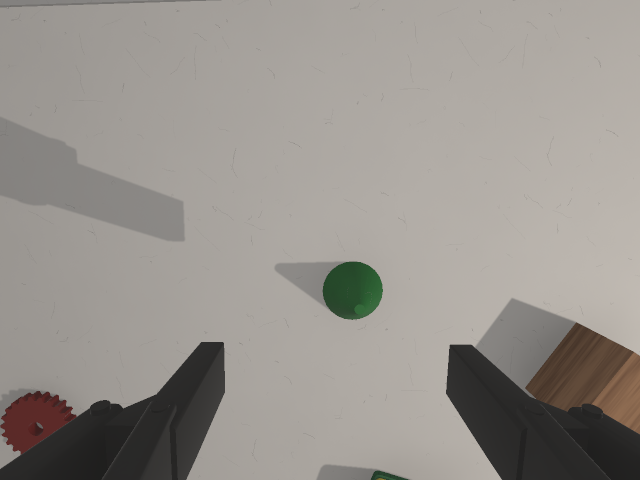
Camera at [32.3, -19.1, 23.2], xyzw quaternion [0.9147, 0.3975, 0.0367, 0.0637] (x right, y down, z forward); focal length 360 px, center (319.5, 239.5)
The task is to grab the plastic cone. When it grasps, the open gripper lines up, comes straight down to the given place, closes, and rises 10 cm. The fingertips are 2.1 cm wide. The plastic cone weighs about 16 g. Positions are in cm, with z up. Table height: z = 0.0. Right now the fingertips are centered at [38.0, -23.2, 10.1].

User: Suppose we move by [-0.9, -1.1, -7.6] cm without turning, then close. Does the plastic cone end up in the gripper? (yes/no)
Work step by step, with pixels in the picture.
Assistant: Open fingertips: [233, 306] and [378, 307]
Their height above the table: 2.5 cm
Way in: clear.
The fingers overlap it by 1.2 cm from their tips.
Width at the pads: 1.7 cm
Once gripped, the pads press on it about 25° from head-on.
Weight: about 16 g
Center of mass: [354, 295], 0.0 cm horizontally from the middle of where it's gripped
The pads can hold that.
Answer: yes

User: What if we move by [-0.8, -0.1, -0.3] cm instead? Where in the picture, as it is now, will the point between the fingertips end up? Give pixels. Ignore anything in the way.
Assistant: [320, 353]

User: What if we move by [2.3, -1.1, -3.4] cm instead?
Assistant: [348, 380]

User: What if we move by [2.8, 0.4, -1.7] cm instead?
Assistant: [382, 386]

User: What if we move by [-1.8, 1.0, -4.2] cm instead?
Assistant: [322, 289]

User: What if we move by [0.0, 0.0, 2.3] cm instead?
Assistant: [341, 403]

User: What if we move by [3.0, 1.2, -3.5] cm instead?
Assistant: [391, 359]

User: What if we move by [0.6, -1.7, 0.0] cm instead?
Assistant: [315, 407]
